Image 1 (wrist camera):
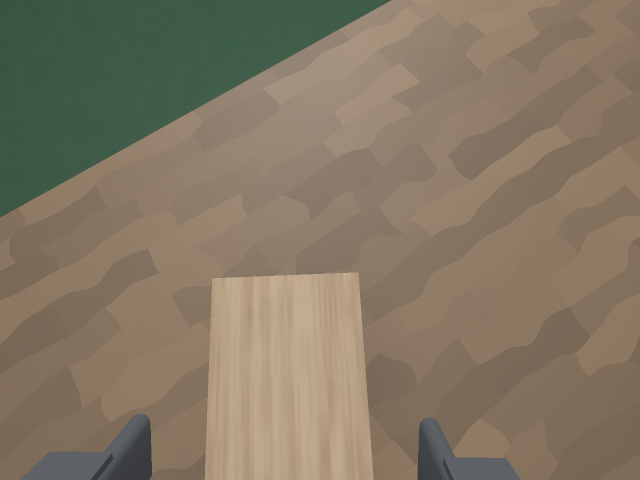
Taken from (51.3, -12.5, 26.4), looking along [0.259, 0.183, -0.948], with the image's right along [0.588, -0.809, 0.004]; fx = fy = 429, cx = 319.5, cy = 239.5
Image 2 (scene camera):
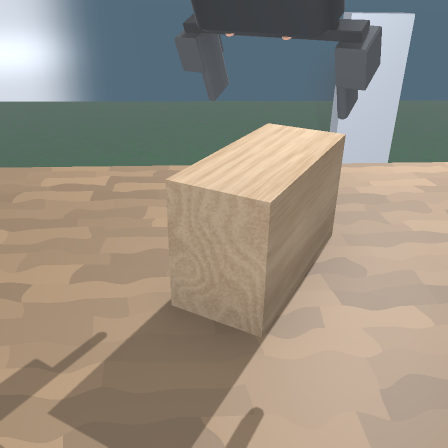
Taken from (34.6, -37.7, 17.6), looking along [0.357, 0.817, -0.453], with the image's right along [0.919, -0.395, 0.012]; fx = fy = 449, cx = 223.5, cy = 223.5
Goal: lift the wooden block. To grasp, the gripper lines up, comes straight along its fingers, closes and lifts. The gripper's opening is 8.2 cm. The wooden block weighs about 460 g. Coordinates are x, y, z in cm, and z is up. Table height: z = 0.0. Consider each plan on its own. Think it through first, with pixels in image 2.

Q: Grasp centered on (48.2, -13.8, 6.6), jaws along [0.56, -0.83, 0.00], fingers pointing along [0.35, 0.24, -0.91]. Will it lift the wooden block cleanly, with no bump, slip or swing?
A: Open fingertips: (216, 172) and (328, 199)
Their height above the table: 6.6 cm
Way in: clear.
The fingers overlap it by 2.7 cm from their tips.
Width at the pads: 6.4 cm
Once gripped, the pads press on it head-on.
Weight: about 460 g
Center of mass: (265, 213)
The pads can hold that.
Answer: Yes.

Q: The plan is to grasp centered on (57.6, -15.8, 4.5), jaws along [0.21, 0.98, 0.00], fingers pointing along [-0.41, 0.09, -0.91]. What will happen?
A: Open fingertips: (369, 182) and (431, 230)
Their height above the table: 4.5 cm
Way in: clear.
Between the pads: nothing. They close 1.8 cm to the side of it.
Answer: The fingers miss it, and close on air.

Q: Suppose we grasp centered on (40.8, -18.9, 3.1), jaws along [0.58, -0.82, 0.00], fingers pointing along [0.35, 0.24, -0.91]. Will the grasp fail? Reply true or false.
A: Open fingertips: (130, 274) and (255, 323)
Their height above the table: 3.1 cm
Way in: clear.
Between the pads: nothing. They close 1.4 cm to the side of it.
Answer: true
